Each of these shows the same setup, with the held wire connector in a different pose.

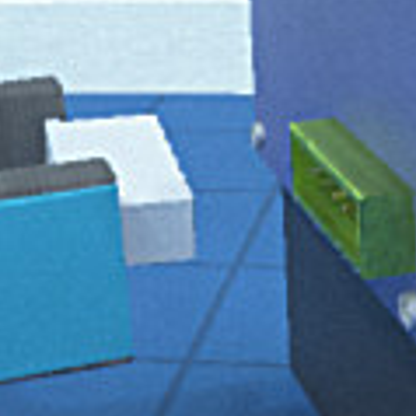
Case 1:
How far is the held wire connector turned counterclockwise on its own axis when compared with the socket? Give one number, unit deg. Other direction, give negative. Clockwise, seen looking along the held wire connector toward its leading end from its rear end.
-4
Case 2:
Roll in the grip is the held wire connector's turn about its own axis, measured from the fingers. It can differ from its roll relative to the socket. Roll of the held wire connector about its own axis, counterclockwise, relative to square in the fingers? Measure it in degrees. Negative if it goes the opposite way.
-4
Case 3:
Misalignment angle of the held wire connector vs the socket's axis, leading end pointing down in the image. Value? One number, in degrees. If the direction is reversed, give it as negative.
2
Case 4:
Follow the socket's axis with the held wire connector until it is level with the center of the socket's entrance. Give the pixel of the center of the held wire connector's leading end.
(325, 163)

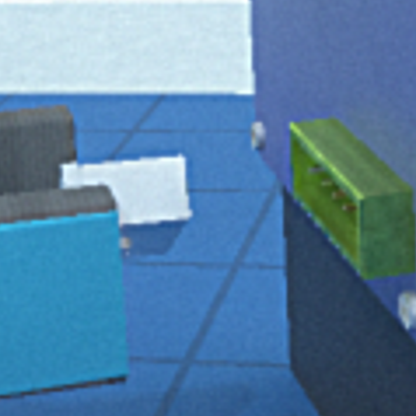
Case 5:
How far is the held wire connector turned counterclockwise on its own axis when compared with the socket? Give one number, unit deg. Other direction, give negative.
29
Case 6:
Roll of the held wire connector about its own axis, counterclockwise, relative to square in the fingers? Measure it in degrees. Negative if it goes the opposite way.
29
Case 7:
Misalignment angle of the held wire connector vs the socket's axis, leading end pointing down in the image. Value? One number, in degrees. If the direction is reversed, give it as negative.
2
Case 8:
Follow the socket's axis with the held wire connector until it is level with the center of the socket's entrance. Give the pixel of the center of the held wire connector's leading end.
(316, 190)

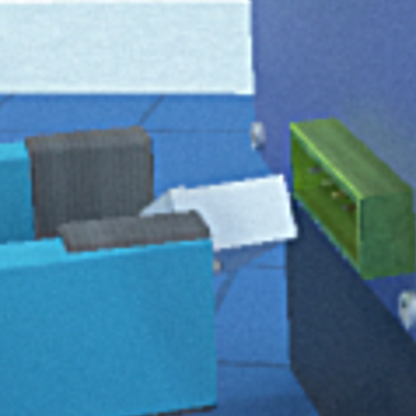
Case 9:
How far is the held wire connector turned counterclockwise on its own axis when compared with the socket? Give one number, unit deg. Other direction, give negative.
29
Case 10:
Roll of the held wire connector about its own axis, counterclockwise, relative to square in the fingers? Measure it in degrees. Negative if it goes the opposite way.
29
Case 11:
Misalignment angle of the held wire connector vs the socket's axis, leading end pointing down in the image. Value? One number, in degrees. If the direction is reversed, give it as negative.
-1
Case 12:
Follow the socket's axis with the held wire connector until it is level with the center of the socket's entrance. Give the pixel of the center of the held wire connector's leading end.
(324, 218)

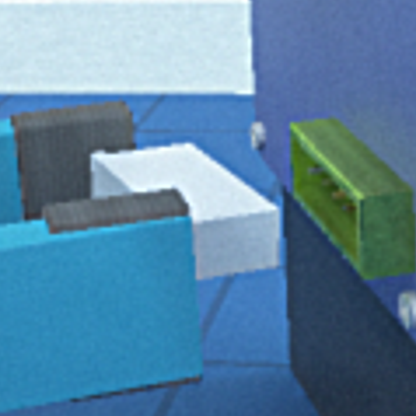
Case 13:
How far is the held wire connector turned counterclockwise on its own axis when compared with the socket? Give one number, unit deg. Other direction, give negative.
-1
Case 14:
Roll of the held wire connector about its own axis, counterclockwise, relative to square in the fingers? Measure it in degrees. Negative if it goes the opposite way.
0
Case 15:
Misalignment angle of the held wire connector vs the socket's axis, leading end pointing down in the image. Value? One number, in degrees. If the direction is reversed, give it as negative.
-1
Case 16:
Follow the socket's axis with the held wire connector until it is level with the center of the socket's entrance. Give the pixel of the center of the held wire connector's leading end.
(306, 191)

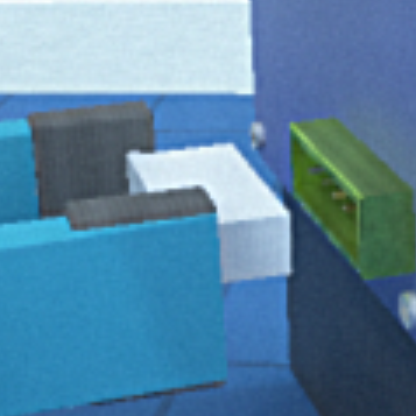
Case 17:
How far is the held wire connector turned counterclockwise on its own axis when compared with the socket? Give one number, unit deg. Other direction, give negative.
0
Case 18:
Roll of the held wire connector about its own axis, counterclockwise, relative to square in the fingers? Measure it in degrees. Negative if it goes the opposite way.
0
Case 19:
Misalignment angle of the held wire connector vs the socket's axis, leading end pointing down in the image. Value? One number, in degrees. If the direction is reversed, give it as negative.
0
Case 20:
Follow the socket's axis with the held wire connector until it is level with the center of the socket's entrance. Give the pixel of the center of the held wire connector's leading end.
(323, 196)

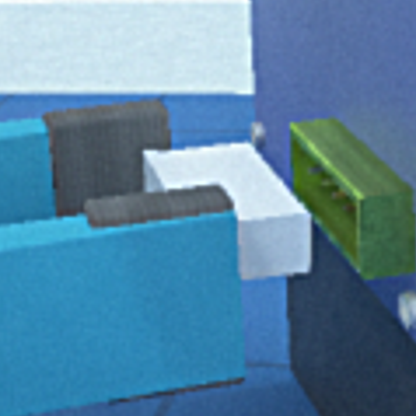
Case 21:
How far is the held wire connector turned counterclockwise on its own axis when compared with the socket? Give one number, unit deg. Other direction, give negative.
0
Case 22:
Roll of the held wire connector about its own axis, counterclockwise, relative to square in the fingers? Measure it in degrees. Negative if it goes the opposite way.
0
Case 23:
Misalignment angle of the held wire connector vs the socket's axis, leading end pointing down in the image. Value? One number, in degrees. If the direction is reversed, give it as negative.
0
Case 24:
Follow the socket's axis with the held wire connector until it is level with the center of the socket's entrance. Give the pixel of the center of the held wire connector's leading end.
(323, 196)

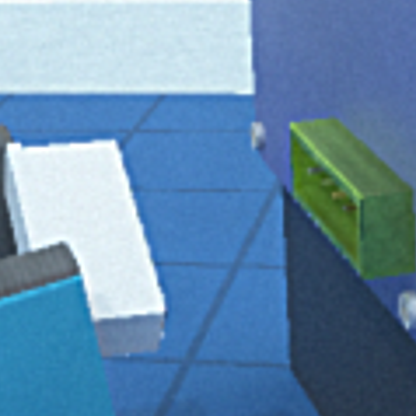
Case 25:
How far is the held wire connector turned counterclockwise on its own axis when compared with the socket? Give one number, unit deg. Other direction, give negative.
-29
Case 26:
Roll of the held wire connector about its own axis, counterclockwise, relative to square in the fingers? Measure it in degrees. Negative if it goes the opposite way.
-22
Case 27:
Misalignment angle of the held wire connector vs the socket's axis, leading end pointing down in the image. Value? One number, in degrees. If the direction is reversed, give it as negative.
2
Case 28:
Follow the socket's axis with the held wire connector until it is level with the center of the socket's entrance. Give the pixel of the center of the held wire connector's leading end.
(318, 218)

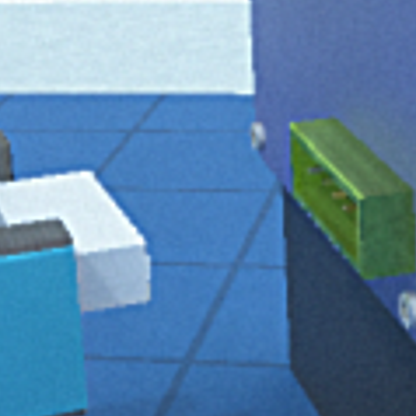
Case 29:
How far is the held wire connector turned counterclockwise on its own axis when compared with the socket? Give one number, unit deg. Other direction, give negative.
0
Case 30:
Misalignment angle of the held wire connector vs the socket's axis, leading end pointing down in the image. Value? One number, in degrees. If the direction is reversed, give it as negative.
-1
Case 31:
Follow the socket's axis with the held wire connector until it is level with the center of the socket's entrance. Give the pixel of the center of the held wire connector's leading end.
(312, 206)
